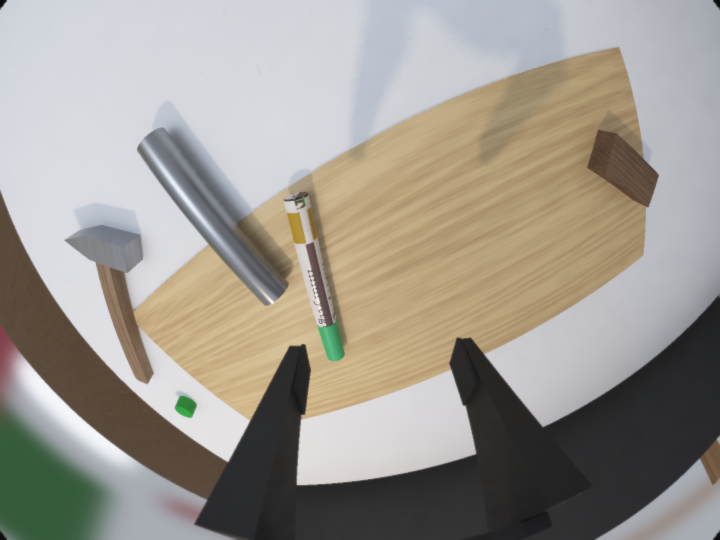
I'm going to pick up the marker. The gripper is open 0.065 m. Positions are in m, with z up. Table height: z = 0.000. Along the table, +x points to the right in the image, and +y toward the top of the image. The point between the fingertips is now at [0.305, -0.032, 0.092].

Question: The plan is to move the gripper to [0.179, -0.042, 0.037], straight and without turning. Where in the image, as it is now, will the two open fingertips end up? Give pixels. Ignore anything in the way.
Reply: [158, 298] and [230, 299]

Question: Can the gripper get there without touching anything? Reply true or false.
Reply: true

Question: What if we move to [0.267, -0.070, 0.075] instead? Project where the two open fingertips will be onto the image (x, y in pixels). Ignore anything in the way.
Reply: [257, 376] and [366, 378]

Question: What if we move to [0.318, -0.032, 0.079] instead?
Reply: [338, 337] and [468, 330]

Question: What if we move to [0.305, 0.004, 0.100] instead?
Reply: [293, 304] and [478, 297]

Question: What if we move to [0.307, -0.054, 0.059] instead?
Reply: [321, 340] and [432, 336]
